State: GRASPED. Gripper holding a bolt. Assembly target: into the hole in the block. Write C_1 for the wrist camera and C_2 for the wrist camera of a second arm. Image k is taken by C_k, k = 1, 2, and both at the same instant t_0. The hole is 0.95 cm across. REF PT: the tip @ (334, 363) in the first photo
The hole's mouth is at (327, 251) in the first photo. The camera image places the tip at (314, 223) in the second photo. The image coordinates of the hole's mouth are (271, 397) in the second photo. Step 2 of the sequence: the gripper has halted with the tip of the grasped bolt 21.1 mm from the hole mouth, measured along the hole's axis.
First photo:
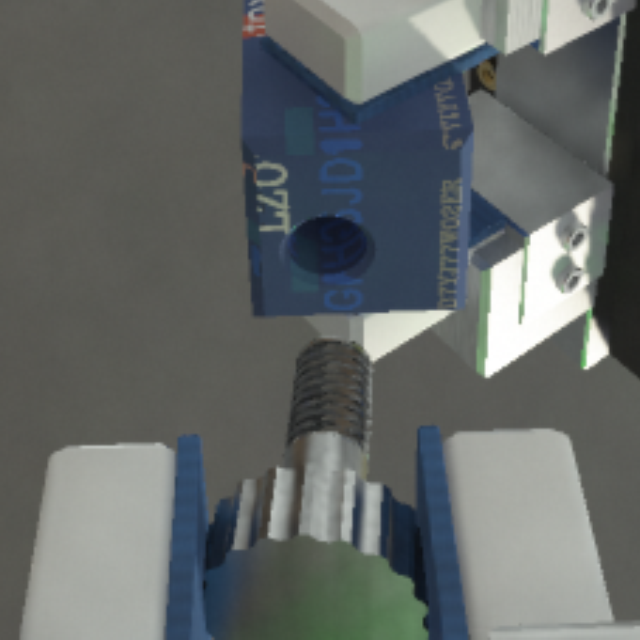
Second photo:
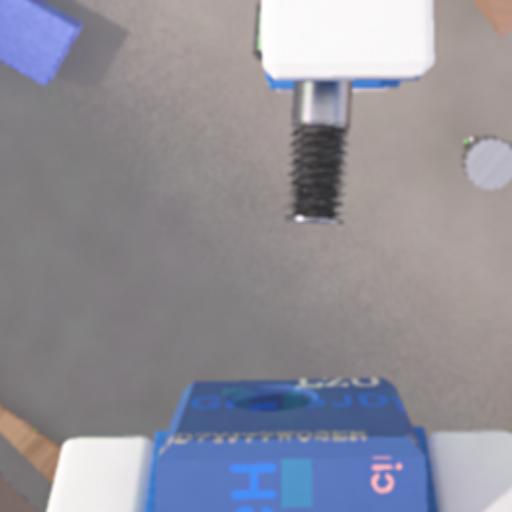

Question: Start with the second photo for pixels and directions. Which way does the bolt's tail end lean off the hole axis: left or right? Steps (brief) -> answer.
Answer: Tip at (314, 223)
10 mm back along its center line: (319, 144)
If it were straight, that would be at (312, 143)
The difference has a component of 6.7 px right
At about 7.78 px/mm, that's 6.7 / 7.78 = 0.9 mm
Its tail end leans asin(0.9 / 10) = 5° that way, so its tip points left
Final answer: right

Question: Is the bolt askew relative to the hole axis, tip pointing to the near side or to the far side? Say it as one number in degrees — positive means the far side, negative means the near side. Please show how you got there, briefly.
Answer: If it were straight, the bolt would be seen about 84° from end-on
It's seen about 91° from end-on
Its tail end leans 91 - 84 = 7° to the far side, so its tip points to the near side
Final answer: -7

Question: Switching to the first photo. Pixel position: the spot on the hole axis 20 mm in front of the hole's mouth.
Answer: (336, 392)

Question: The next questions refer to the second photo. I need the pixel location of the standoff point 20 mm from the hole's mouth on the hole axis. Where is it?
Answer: (270, 232)

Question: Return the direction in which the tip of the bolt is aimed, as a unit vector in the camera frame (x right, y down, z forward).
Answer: [-0.07, 0.97, -0.23]

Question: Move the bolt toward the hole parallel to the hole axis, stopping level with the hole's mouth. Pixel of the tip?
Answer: (316, 396)

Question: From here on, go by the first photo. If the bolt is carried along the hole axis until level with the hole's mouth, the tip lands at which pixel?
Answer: (325, 216)
